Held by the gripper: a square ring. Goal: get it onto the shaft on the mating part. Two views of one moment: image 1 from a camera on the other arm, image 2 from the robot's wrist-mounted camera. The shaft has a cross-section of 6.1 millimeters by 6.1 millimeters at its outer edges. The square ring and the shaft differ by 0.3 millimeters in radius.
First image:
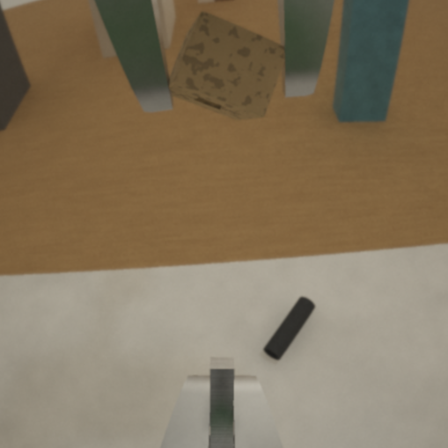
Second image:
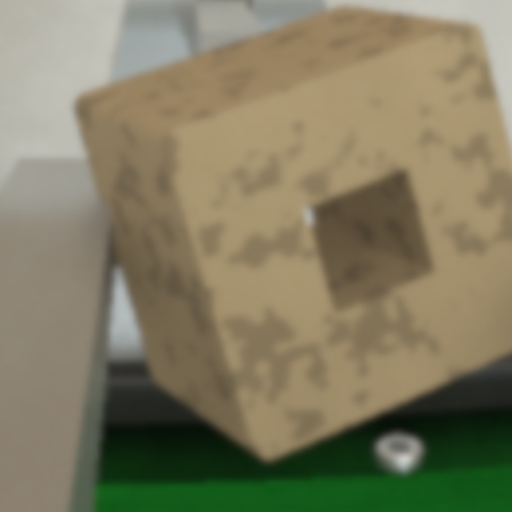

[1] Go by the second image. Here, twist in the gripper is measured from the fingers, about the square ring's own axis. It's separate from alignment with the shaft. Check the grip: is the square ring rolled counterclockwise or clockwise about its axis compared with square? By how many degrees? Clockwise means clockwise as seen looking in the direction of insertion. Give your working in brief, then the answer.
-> Across its leading end, its midline runs from [214, 47] to [294, 333]
Square in the fingers, that would run from [255, 40] to [254, 343]
So it's rolled about 16° counterclockwise
So: 16° counterclockwise

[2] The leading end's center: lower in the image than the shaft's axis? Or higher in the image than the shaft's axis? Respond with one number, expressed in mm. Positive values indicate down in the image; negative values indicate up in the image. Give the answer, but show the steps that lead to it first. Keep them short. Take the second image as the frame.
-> Leading end at [254, 194], shaft at [233, 60]
Gap along the axis ≈ 62.5 mm
Pushed straight on, it lands at [199, 58]
Its miss has a component of 2.6 px up in the image
Scale that way ≈ 9.98 px/mm
Offset = 2.6 / 9.98 = 0.3 mm
So: -0.3

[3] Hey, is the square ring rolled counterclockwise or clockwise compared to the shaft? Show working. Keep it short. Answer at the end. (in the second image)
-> Across its leading end, its midline runs from [214, 47] to [294, 333]
Matched to the shaft, that would run from [252, 40] to [257, 343]
So it's rolled about 15° counterclockwise
So: Counterclockwise

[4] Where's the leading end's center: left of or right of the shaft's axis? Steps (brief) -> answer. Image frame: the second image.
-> Leading end at [254, 194], shaft at [233, 60]
Gap along the axis ≈ 62.5 mm
Pushed straight on, it lands at [199, 58]
Its miss has a component of 34.0 px left
Scale that way ≈ 10.2 px/mm
Offset = 34.0 / 10.2 = 3.3 mm
So: Left

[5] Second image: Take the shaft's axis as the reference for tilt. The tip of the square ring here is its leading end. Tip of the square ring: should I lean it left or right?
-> Right.

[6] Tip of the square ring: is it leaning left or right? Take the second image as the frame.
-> Left.
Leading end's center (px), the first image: [209, 103]
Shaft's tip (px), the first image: [222, 362]
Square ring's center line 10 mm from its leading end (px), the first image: [224, 63]
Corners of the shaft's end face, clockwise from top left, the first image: [210, 357], [233, 357], [234, 368], [209, 368]
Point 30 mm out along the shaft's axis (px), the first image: [223, 247]
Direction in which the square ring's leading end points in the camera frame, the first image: [-0.33, 0.93, 0.14]
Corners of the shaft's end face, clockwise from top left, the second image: [202, 30], [264, 29], [265, 90], [203, 91]
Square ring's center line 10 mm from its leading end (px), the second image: [323, 221]
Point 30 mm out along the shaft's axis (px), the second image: [261, 112]
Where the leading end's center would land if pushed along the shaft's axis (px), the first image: [208, 362]
